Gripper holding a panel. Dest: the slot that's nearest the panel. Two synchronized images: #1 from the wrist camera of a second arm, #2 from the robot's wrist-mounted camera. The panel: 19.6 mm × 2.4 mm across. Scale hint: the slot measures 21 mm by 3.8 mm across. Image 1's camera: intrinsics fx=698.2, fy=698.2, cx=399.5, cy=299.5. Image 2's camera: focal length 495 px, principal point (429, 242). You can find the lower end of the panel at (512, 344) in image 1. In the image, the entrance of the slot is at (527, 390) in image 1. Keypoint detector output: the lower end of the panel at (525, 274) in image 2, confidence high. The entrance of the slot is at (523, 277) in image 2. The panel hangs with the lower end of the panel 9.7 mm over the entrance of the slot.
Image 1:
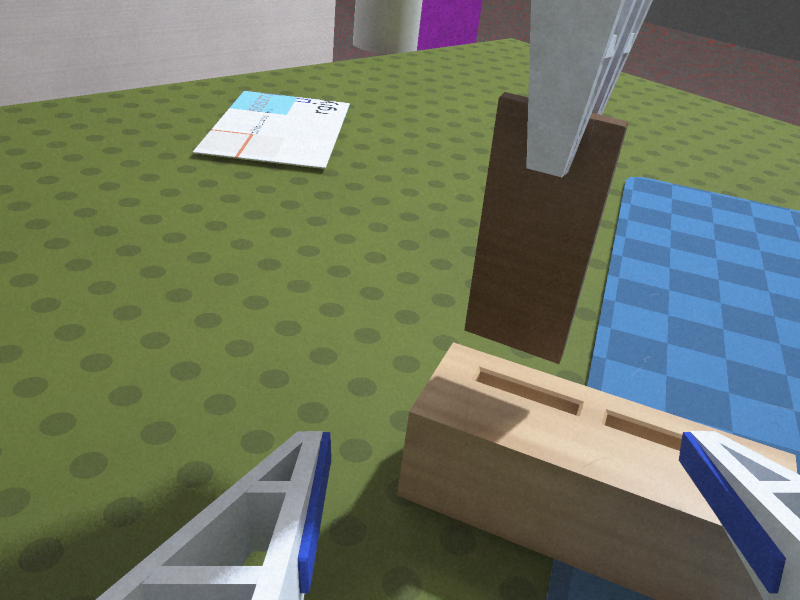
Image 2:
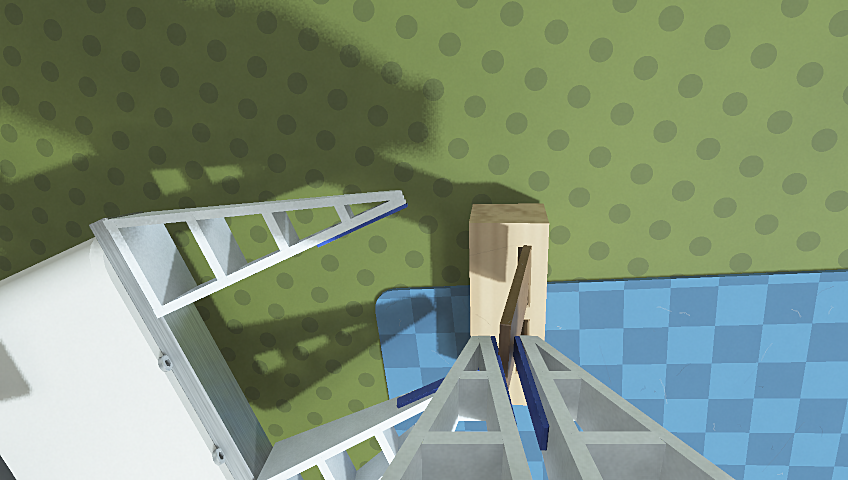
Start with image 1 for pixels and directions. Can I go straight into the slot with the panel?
No. Tilt the panel's rear end 8° away from the camera, pivoting on its leading end. Turn it 2° counterclockwise, as seen from its rear end. Shift the panel 5.1 mm right and 0.8 mm toward the camera. Then guide it straight in.
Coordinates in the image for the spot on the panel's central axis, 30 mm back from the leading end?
(539, 216)
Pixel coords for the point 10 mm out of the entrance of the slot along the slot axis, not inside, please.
(537, 351)
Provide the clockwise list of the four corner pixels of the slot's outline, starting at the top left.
(480, 368), (580, 402), (577, 413), (475, 379)
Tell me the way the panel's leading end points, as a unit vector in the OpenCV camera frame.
[-0.05, 0.76, 0.65]
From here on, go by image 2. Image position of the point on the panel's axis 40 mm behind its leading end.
(508, 341)
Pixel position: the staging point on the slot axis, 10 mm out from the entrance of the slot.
(524, 290)
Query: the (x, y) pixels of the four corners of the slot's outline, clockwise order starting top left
(517, 247), (529, 247), (528, 305), (516, 305)
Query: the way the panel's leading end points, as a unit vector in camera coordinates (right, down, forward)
[0.27, -0.34, 0.90]
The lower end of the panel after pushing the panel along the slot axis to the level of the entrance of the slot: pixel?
(524, 262)
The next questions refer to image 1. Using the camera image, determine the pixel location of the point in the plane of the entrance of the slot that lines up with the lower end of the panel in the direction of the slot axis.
(503, 381)
